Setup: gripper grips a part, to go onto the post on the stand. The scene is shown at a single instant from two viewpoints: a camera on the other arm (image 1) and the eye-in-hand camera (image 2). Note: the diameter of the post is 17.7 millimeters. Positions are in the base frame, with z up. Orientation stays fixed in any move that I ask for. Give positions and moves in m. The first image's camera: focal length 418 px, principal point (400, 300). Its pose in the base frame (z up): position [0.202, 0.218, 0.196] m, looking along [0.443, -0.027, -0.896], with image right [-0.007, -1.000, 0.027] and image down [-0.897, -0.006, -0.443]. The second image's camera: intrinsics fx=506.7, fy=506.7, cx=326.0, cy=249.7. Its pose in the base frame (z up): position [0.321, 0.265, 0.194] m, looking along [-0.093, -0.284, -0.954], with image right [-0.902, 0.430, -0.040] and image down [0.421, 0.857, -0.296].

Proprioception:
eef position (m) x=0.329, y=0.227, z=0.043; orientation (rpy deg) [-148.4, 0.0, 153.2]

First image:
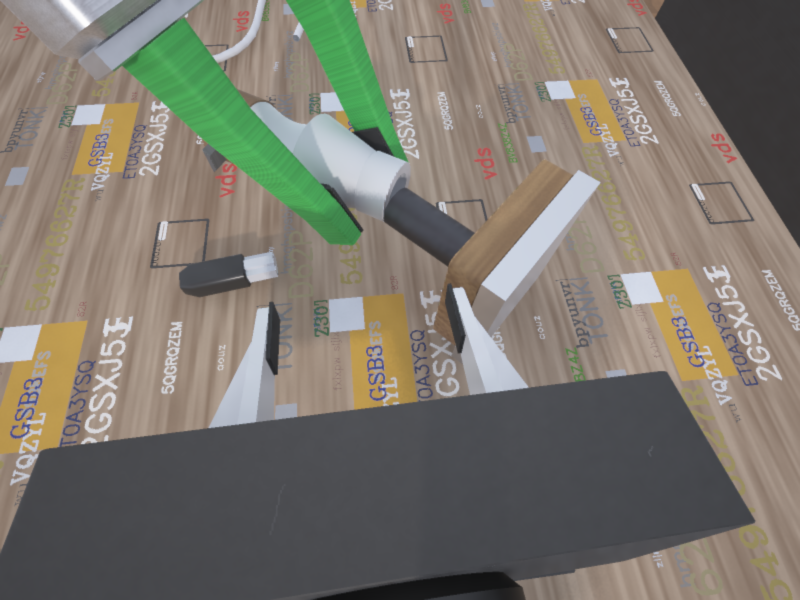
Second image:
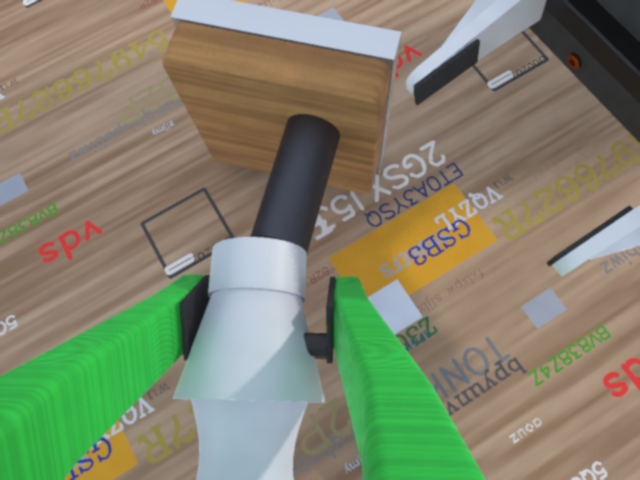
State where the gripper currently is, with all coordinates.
x=0.329, y=0.227, z=0.043

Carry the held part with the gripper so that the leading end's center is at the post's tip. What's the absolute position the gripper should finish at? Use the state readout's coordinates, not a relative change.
x=0.324, y=0.227, z=0.041
